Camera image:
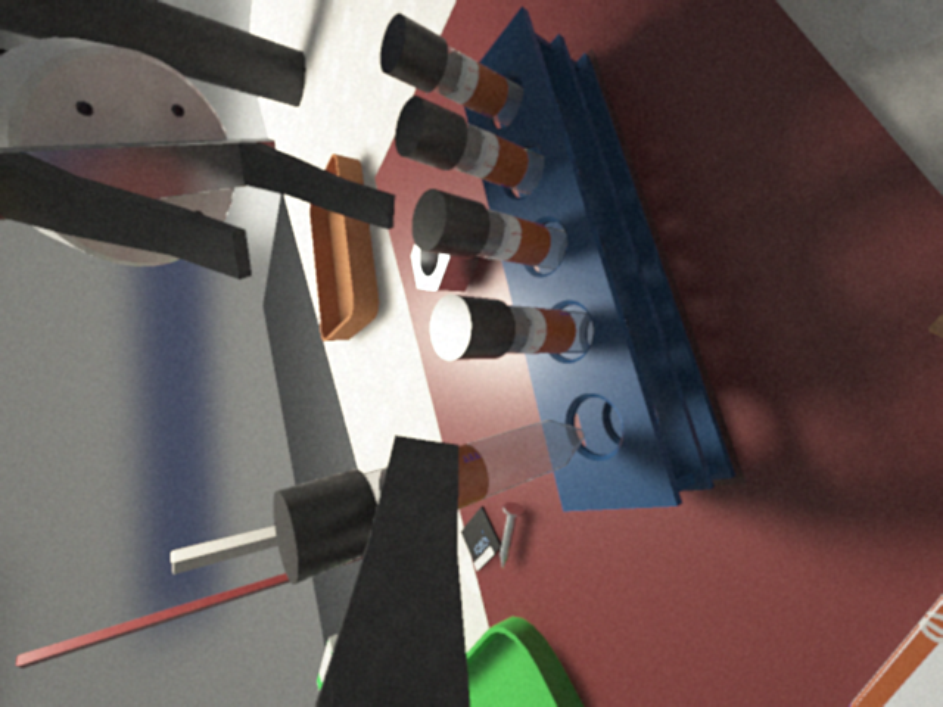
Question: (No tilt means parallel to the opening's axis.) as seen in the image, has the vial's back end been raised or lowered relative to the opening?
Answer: it's been lowered.

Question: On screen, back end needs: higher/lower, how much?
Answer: Higher, 5°

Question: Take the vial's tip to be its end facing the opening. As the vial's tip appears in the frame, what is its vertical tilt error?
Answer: Tip tilted up

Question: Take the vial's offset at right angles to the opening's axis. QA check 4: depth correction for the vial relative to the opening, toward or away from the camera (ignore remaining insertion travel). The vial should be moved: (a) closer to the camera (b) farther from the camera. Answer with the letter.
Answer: a

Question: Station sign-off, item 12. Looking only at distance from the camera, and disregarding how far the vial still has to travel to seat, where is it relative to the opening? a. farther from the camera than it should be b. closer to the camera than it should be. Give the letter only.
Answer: a

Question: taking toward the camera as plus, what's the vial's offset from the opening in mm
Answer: -2.4 mm

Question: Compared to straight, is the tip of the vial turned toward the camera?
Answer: Yes

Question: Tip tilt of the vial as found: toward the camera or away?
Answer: As found, the tip is tilted 4° toward the camera.

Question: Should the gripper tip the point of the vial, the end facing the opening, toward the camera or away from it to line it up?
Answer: Away from it

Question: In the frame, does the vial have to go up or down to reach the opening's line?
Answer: It has to go up in the frame.
